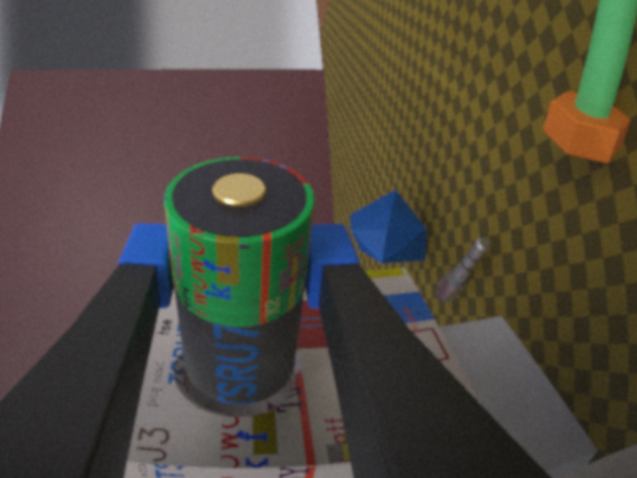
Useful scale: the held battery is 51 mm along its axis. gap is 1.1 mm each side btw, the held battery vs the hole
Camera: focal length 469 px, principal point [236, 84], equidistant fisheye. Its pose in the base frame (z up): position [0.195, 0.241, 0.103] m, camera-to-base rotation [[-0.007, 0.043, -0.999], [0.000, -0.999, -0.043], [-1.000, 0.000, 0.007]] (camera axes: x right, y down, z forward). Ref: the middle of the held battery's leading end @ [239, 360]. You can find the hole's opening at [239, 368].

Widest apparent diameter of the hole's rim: 114 px
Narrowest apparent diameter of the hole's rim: 77 px
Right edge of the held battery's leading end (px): [294, 359]
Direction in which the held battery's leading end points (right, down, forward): [0.00, 0.93, 0.37]
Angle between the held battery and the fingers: 80°
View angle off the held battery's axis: 35°
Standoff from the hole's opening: 5 mm
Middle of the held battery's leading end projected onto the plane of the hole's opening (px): [239, 374]
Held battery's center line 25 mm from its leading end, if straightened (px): [239, 278]
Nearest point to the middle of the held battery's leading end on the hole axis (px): [239, 354]
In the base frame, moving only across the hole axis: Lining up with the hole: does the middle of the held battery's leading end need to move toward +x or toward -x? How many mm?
2 mm -x
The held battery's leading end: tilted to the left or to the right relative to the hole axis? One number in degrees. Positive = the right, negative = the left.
0
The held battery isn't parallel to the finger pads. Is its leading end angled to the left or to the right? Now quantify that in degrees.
0°
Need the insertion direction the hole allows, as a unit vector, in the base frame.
[-0.15, -0.99, 0.00]
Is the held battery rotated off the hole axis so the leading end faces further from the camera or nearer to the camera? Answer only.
Further
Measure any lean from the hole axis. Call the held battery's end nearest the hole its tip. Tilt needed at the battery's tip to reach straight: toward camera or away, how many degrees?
Toward, 10°
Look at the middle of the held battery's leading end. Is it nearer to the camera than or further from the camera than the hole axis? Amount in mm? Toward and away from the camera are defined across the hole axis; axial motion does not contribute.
2 mm nearer
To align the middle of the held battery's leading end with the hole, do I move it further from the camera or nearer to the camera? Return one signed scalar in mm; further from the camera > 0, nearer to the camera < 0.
2
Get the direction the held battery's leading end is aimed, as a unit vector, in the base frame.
[-0.33, -0.95, 0.00]
